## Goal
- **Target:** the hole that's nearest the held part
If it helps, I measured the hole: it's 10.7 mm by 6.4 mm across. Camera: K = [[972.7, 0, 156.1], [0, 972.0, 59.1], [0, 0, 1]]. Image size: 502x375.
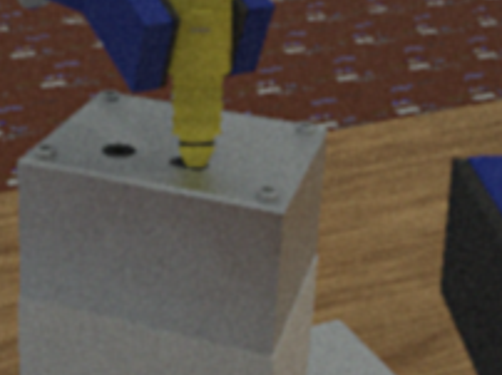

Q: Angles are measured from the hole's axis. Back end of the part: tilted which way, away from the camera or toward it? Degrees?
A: Away from the camera, 5°
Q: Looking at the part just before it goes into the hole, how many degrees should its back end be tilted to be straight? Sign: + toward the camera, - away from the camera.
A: +5°
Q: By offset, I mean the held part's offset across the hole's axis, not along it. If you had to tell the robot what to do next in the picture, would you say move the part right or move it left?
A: I'd say move it left.
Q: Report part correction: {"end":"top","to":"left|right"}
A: {"end":"top","to":"right"}
